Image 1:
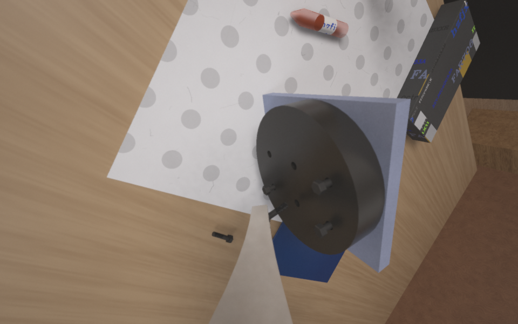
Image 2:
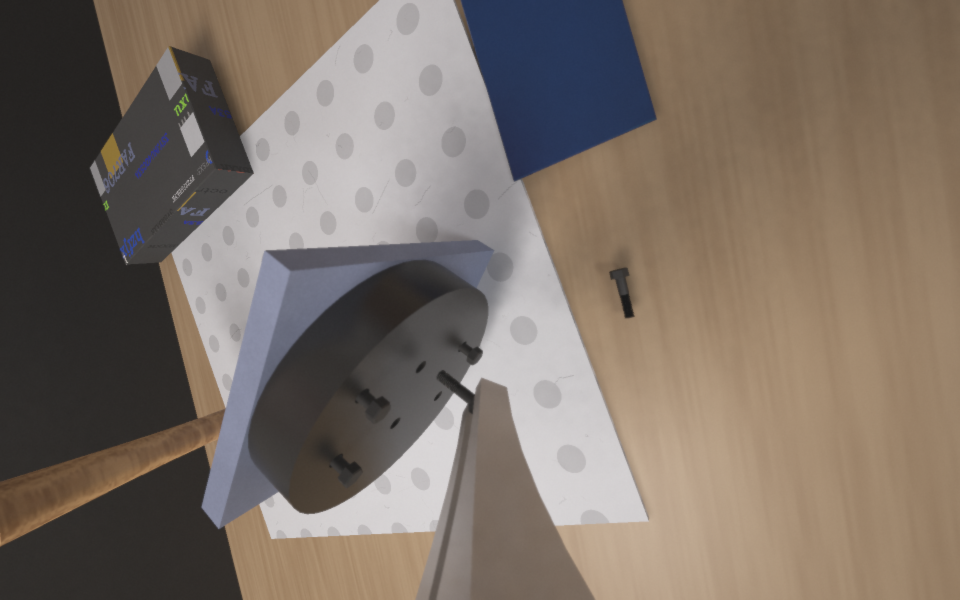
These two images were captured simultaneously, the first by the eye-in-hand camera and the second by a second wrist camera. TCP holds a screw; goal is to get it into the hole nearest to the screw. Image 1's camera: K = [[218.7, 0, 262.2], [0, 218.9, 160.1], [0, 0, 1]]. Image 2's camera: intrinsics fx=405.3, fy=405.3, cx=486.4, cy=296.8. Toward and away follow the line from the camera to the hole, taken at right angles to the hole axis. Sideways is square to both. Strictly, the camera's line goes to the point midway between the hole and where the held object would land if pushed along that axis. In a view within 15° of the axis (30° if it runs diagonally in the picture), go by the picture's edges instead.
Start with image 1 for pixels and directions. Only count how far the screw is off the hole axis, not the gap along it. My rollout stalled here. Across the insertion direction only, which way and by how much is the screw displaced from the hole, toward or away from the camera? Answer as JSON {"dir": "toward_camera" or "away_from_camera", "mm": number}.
{"dir": "away_from_camera", "mm": 2.6}
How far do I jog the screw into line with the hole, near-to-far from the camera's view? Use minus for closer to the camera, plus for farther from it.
-2.6 mm
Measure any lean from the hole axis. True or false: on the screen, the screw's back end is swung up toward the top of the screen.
False
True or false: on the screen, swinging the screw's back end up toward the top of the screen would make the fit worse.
False
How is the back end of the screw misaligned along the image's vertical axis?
Tilted down
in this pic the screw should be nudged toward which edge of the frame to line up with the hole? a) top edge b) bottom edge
b
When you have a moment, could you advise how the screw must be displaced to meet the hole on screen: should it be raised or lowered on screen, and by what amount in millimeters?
Lowered, 2.1 mm
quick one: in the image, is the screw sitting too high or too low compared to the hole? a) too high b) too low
a
